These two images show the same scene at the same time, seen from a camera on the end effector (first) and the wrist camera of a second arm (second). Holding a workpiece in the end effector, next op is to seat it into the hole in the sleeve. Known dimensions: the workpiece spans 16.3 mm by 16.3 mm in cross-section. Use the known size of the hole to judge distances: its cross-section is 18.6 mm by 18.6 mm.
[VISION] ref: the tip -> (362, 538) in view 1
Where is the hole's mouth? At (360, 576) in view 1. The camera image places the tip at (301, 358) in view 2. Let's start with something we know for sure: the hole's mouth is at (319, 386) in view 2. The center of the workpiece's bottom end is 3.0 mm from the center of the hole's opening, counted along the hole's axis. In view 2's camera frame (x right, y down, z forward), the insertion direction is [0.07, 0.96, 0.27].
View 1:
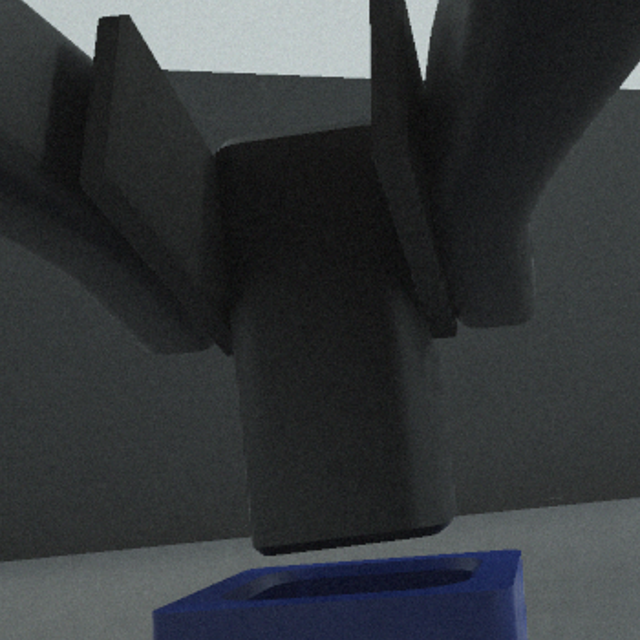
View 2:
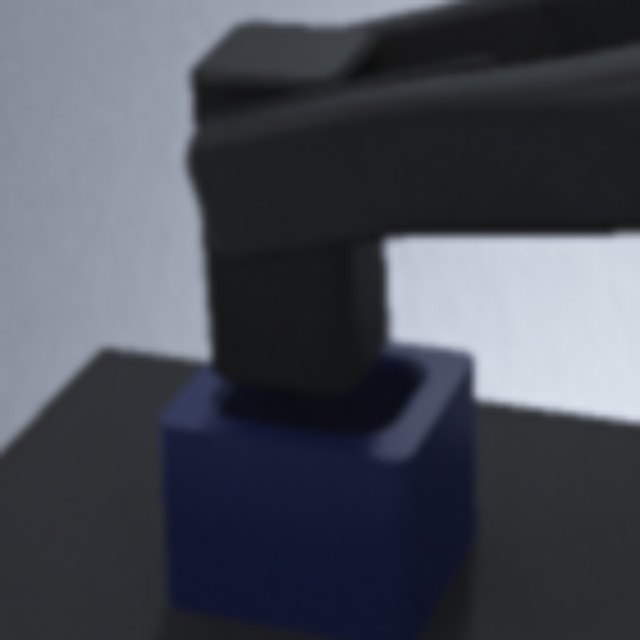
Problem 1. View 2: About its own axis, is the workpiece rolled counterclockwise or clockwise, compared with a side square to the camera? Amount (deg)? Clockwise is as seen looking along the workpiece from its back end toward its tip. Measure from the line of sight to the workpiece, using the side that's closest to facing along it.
20 degrees clockwise
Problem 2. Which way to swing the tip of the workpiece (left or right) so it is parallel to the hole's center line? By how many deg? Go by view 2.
1 degree left
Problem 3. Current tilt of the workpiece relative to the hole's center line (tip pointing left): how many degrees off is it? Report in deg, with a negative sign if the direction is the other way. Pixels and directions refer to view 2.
-1
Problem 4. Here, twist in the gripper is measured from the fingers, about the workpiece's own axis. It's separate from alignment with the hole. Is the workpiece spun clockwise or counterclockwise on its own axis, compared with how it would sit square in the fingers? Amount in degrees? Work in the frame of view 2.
0 degrees
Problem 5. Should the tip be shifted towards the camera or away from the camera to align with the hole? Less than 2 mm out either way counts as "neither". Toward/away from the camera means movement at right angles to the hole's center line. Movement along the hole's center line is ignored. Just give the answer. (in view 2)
neither
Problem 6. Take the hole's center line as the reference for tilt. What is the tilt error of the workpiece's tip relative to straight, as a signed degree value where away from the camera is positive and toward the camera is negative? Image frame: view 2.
+2°
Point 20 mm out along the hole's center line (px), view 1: (345, 345)
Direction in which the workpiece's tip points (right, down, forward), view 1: [0.13, 0.98, -0.12]
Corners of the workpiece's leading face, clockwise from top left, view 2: (259, 320), (388, 336), (347, 399), (212, 381)
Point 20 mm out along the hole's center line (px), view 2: (314, 211)
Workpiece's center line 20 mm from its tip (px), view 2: (291, 185)
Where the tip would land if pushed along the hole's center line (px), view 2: (302, 384)
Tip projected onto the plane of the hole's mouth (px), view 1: (364, 573)
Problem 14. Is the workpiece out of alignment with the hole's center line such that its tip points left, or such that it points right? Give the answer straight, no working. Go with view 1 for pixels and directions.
Right
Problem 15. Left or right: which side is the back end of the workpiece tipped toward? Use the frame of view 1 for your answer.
Left
